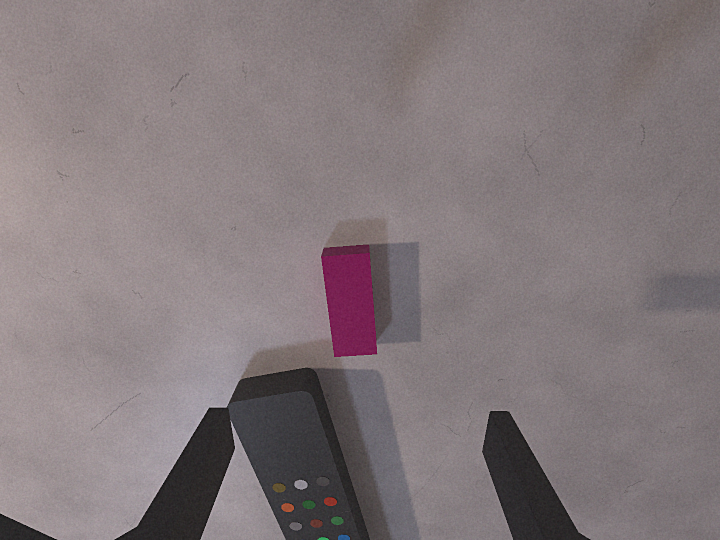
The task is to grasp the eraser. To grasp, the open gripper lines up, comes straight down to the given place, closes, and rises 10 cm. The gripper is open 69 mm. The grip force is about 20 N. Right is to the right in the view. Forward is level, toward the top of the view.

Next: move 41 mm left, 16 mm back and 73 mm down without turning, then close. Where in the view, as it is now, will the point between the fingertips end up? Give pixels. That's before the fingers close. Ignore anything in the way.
[274, 333]

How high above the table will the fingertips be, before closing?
4 mm

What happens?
A finger hits the eraser on the way in.

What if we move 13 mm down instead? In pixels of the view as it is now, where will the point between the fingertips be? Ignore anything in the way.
[359, 396]

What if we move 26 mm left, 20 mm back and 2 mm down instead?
[272, 474]

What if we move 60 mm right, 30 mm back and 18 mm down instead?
[532, 454]

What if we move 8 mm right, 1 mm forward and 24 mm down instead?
[382, 372]
